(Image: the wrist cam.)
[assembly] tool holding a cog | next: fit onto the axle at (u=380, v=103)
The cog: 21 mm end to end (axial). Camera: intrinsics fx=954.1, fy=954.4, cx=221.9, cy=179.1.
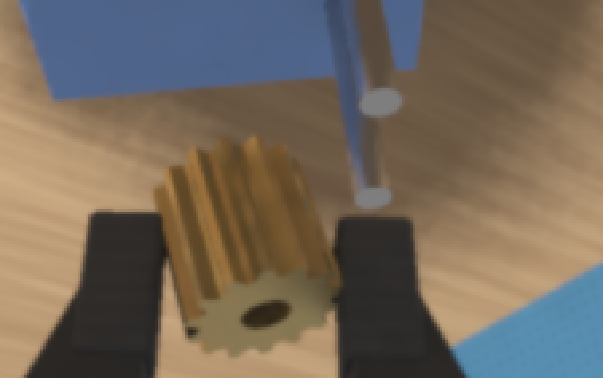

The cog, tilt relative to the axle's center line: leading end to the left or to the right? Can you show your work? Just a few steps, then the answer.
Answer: Leading end at (226, 185)
20 mm back along its center line: (264, 308)
If it were straight, that would be at (233, 314)
The difference has a component of 30.5 px to the right
At about 7.92 px/mm, that's 30.5 / 7.92 = 3.9 mm
Its tail end leans asin(3.9 / 20) = 11° that way, so its leading end points to the left
So: Left

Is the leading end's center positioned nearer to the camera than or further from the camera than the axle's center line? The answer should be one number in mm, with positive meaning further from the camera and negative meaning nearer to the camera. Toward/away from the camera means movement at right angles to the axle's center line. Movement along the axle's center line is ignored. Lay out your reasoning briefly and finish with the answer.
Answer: Leading end at (226, 185), axle at (380, 103)
Gap along the axis ≈ 14.3 mm
Pushed straight on, it lands at (221, 107)
Its miss has a component of 16.3 px nearer to the camera
Scale that way ≈ 4.41 px/mm
Offset = 16.3 / 4.41 = 3.7 mm
So: -3.7

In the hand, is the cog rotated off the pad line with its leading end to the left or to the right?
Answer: Left

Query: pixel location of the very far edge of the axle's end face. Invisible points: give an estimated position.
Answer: (381, 116)

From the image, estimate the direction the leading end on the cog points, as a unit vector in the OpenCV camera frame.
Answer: [-0.24, -0.77, 0.59]
